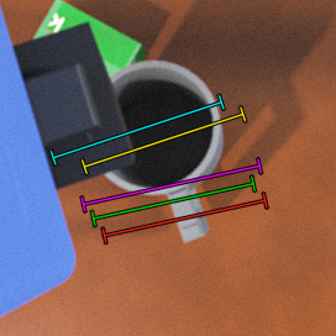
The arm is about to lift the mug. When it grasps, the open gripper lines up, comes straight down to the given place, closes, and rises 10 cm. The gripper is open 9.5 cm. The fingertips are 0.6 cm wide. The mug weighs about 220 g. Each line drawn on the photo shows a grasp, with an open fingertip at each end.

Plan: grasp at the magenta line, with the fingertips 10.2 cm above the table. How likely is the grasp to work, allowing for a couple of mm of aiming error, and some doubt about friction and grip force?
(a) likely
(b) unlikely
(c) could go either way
b
